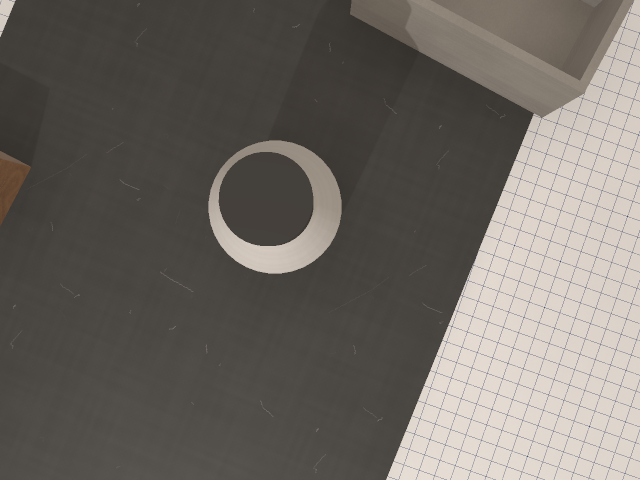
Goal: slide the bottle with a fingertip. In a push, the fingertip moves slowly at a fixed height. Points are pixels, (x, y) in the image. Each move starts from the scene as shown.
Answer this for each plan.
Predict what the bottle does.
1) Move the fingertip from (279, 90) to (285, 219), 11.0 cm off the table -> It starts to tip over.
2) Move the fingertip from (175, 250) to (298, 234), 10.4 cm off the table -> It starts to tip over.
